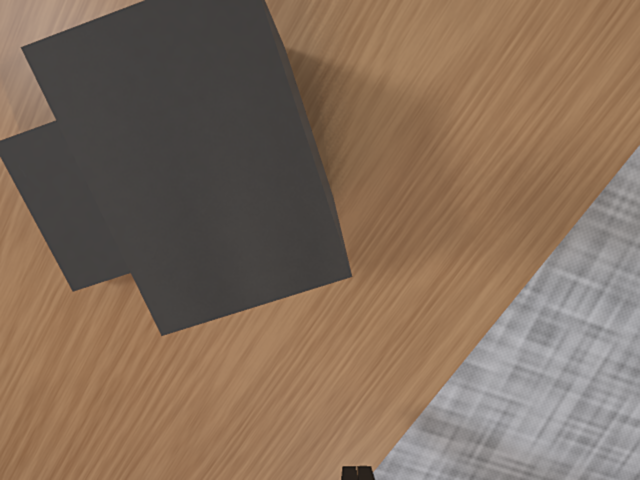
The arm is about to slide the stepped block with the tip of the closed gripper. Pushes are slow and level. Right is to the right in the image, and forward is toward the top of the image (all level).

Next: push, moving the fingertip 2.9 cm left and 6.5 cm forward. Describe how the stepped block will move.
It slides along with almost no turn.
